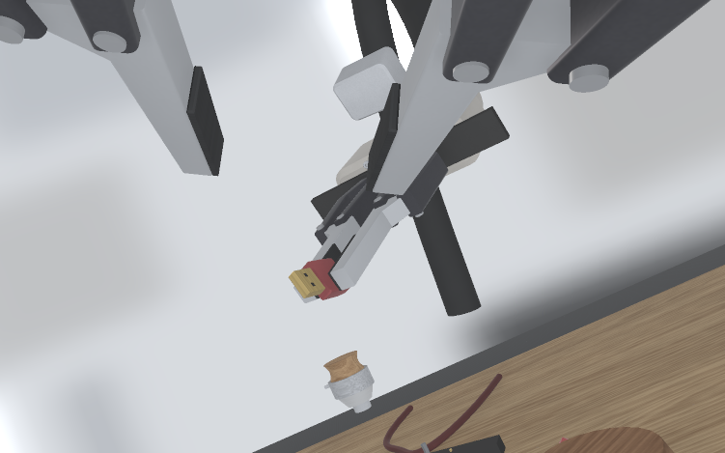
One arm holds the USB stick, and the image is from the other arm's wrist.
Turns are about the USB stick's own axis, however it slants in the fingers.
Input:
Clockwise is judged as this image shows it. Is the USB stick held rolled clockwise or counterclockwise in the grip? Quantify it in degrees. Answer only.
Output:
counterclockwise, 22.6 deg
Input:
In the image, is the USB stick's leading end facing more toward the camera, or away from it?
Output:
toward
